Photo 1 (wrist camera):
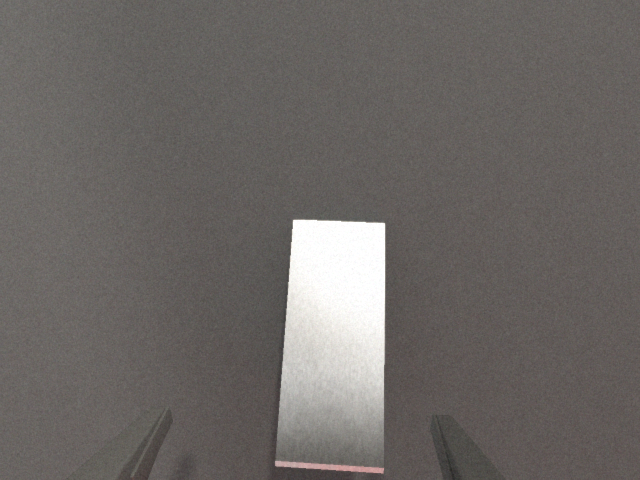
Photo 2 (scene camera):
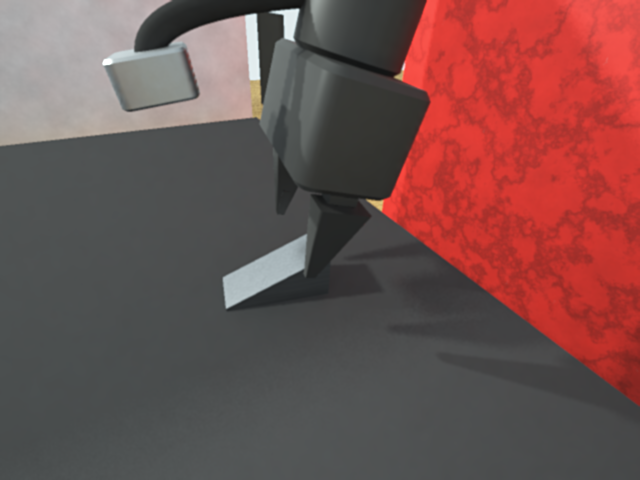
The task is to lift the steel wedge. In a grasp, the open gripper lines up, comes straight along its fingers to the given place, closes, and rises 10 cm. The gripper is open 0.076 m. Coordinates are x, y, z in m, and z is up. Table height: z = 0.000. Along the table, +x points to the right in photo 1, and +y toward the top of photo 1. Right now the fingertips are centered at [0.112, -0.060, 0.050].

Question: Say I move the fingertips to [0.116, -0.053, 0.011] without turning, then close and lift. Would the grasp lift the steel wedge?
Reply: Yes.

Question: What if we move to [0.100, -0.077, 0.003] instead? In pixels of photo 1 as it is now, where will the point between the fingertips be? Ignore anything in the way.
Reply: [284, 382]

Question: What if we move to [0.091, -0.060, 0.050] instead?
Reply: [228, 415]
